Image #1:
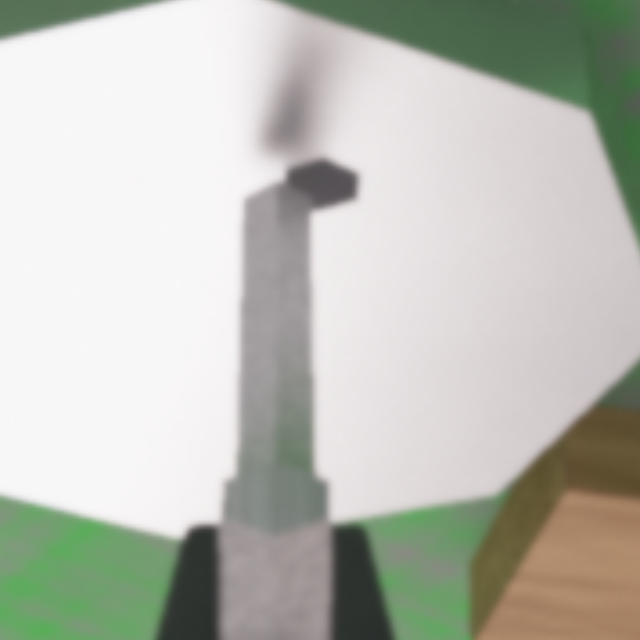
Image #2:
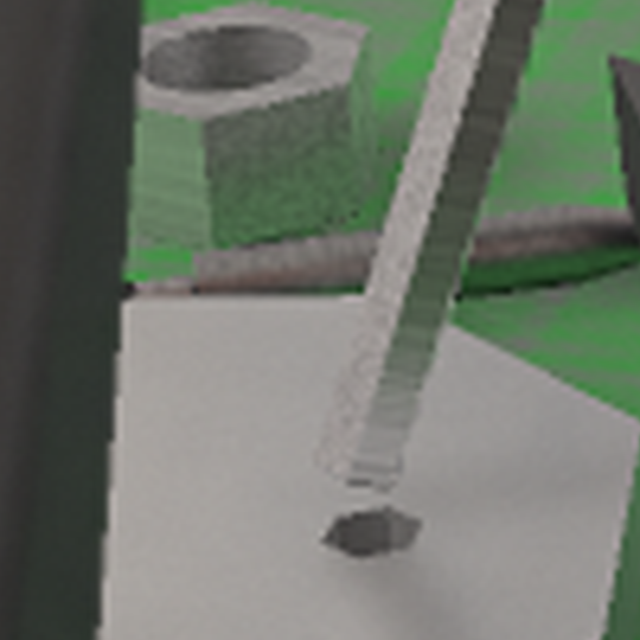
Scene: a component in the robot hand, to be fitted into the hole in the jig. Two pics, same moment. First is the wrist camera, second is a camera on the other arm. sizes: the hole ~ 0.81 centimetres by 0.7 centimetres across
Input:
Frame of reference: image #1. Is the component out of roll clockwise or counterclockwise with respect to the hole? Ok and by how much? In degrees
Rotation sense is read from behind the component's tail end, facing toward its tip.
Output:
counterclockwise, 3°

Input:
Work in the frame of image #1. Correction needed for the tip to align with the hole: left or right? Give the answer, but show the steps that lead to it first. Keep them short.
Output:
Tip at (276, 212), hole at (321, 185)
Gap along the axis ≈ 3.2 mm
Pushed straight in, it lands at (276, 183)
Its miss has a component of 44.9 px left
Scale that way ≈ 11.16 px/mm
Offset = 44.9 / 11.16 = 4.0 mm
=> right

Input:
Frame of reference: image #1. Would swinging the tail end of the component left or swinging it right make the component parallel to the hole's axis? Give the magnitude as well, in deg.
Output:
left, 1°

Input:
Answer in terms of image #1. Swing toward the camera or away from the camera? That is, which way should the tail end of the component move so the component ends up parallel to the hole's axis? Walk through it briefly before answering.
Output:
If it were straight, the component would be seen about 52° from end-on
It's seen about 30° from end-on
Its tail end leans 52 - 30 = 22° toward the camera, so its tip points away from the camera
=> away
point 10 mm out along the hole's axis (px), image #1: (321, 275)
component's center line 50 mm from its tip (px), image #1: (275, 555)
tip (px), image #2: (355, 471)
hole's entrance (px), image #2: (372, 532)
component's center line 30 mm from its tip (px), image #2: (468, 109)
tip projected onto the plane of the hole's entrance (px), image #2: (358, 509)

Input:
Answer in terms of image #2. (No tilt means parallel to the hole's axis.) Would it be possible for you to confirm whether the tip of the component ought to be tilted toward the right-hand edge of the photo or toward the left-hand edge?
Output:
It ought to be tilted toward the right-hand edge.

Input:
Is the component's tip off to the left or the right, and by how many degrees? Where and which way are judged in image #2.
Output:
The left, 21°

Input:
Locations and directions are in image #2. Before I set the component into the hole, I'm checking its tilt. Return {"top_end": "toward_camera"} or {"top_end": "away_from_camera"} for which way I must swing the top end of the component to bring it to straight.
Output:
{"top_end": "toward_camera"}

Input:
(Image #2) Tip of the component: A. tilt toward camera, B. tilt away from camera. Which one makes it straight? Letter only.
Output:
B
